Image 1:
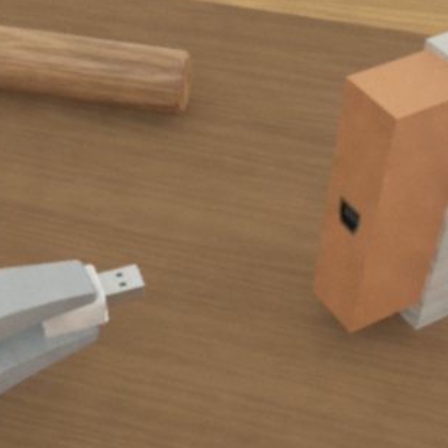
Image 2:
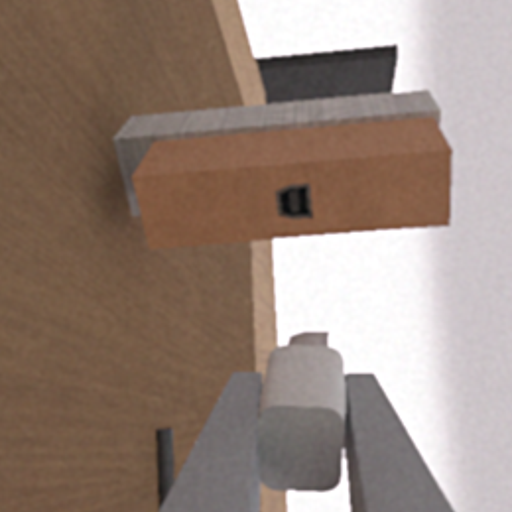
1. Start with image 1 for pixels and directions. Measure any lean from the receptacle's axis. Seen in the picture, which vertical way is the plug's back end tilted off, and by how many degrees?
Up, 7°
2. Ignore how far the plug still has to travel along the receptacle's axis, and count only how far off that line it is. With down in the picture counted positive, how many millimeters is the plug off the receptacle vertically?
-4.5 mm
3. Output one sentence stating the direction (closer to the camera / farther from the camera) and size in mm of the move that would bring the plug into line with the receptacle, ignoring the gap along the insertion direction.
Move it 1.9 mm farther from the camera.
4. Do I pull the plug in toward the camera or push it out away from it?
Push it out away from the camera, 1.9 mm.
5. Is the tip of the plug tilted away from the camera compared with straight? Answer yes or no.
no
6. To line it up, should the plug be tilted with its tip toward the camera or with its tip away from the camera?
Tilt it 7° with its tip away from the camera.
